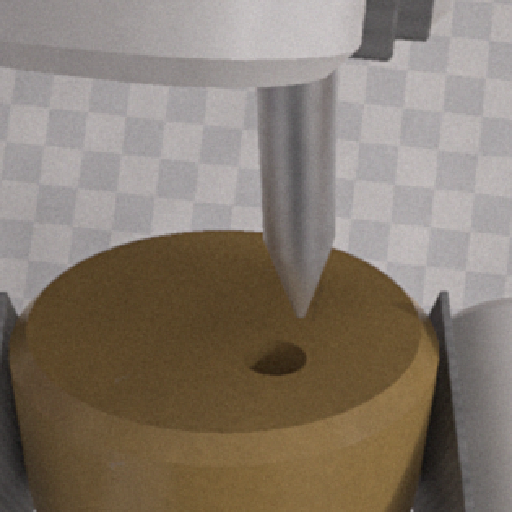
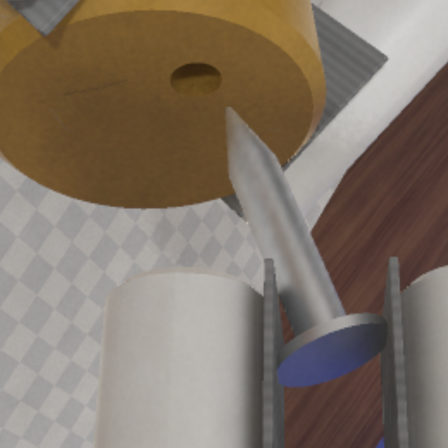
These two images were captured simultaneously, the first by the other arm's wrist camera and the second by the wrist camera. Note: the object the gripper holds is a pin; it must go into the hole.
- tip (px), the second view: (228, 109)

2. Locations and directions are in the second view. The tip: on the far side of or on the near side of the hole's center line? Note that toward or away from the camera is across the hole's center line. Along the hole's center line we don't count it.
near side

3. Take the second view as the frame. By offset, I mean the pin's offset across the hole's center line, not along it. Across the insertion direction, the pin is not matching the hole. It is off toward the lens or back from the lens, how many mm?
Toward the lens, 3 mm.

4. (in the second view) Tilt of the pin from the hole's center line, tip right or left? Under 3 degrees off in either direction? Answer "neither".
left

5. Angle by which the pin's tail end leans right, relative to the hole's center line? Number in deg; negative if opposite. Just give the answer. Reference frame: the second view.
13
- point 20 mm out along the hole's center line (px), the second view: (216, 254)

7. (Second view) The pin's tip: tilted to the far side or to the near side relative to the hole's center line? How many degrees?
1 degree to the far side
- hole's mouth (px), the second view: (196, 80)
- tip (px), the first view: (300, 314)
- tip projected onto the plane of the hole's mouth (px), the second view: (221, 58)
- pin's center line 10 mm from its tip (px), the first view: (298, 200)
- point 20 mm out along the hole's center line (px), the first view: (284, 109)
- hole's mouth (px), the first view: (274, 357)
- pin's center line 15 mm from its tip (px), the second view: (282, 237)
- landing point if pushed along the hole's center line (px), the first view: (296, 383)
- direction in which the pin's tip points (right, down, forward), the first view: [0.07, 0.70, 0.71]

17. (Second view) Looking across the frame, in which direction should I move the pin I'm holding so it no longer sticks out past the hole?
To the left.

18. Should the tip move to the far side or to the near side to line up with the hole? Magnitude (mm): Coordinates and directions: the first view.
4 mm to the far side

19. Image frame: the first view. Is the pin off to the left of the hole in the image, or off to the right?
It's off to the right.

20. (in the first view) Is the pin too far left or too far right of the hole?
right
